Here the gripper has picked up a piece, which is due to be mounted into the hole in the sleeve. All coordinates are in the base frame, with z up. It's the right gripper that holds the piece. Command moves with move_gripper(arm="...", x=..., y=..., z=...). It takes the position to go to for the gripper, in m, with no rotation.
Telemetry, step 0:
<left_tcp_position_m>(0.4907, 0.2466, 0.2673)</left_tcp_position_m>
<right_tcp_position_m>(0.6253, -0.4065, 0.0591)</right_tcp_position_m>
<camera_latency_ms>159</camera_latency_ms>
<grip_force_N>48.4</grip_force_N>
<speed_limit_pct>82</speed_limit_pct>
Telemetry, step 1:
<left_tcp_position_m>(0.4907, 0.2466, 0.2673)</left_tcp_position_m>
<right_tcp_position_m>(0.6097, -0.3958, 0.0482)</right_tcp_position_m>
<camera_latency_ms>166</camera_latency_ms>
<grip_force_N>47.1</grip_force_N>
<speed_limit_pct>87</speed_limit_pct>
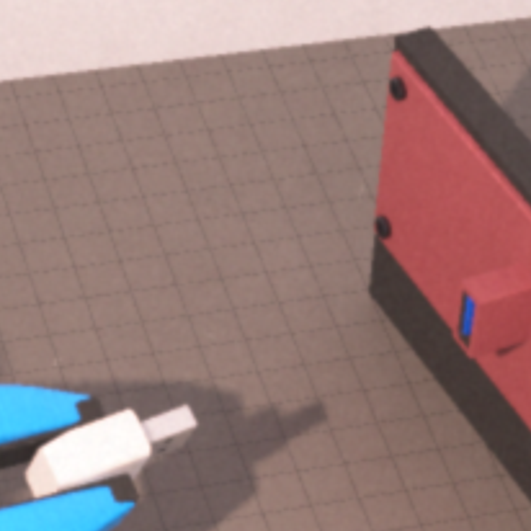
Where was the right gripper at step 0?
(0.6253, -0.4065, 0.0591)

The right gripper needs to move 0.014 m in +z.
move_gripper(arm="right", x=0.6097, y=-0.3958, z=0.0622)
